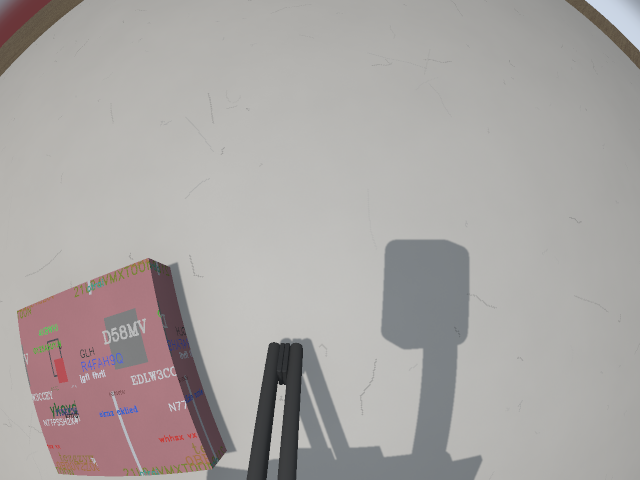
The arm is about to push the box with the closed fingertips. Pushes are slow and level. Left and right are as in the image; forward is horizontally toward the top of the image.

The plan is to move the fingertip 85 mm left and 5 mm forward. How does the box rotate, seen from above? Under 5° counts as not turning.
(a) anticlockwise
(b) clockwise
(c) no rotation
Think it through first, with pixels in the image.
The push goes from (285, 349) to (118, 324).
In the image, it goes mostly left.
The center of mass is at (101, 381).
The push's line passes above the center of mass.
Pushing left, above the center of mass, turns it counterclockwise.
Answer: a
